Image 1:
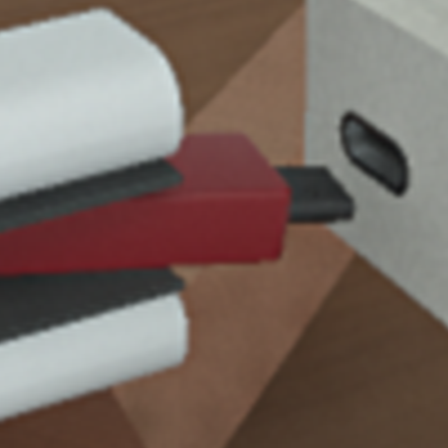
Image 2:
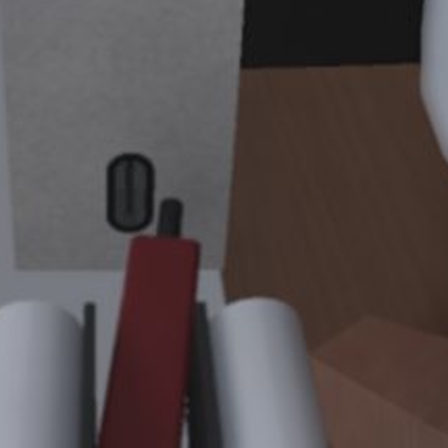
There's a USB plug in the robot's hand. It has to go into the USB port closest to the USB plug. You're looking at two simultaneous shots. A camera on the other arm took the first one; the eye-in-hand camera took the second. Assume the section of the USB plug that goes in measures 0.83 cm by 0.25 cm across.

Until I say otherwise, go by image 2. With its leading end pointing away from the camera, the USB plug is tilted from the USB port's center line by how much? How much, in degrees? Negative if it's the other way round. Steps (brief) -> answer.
If it were straight, the USB plug would be seen about 39° from end-on
It's seen about 50° from end-on
Its tail end leans 50 - 39 = 11° away from the camera, so its leading end points towards the camera
=> -11

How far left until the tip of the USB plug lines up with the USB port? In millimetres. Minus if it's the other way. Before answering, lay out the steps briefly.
Leading end at (171, 221), USB port at (130, 194)
Gap along the axis ≈ 2.1 mm
Pushed straight in, it lands at (169, 209)
Its miss has a component of 38.7 px right
Scale that way ≈ 9.23 px/mm
Offset = 38.7 / 9.23 = 4.2 mm
=> +4.2

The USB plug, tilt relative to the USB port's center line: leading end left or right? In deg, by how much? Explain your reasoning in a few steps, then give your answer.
Leading end at (171, 221)
20 mm back along its center line: (151, 378)
If it were straight, that would be at (182, 355)
The difference has a component of 32.9 px left
At about 10.9 px/mm, that's 32.9 / 10.9 = 3.0 mm
Its tail end leans asin(3.0 / 20) = 9° that way, so its leading end points right
=> 9 degrees right

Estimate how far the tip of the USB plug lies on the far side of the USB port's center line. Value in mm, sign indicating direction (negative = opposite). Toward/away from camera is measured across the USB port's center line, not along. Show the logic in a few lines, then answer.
Image 2: leading end at (171, 221), USB port at (130, 194)
Image 1: leading end at (338, 192), USB port at (373, 152)
Let g be the gap along the axis, d the offset away from image 2's camera, and s the offset to the right in image 2
s ≈ 4.2 mm
In image 2 it looks 3.2 mm out along the axis: 0.6 g + 0.8 d - 0.03 s = 3.2
In image 1 it looks 3.9 mm out along the axis: 0.87 g + 0.44 d + 0.23 s = 3.9
Solving: g = 2.0 mm, d = 2.6 mm
=> +2.6

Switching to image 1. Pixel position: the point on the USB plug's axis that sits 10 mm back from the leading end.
(231, 196)

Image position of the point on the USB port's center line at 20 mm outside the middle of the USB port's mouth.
(167, 208)

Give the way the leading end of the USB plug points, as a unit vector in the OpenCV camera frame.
[0.97, -0.04, 0.23]

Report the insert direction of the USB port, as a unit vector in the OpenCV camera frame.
[0.91, -0.24, 0.32]

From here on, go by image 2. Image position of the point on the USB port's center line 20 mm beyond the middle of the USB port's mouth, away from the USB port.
(134, 323)

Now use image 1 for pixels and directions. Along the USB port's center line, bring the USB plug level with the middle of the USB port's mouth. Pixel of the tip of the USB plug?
(358, 187)

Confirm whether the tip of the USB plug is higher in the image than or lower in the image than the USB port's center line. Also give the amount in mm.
2.5 mm lower

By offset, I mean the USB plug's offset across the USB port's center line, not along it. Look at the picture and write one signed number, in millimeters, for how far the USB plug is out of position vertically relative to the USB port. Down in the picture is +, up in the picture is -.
+2.5 mm
